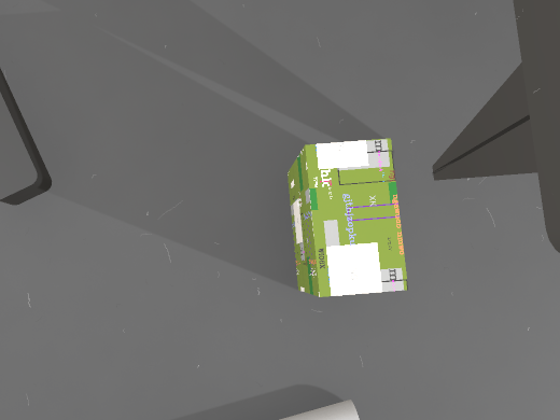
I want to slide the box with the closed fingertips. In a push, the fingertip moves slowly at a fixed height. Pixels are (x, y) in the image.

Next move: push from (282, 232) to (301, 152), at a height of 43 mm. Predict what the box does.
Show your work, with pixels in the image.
In the image, it goes mostly up.
The center of mass is at (339, 223).
The push's line passes left of the center of mass.
Pushing up, left of the center of mass, turns it clockwise.
Answer: It slides, and turns clockwise by about 10° (seen from above).
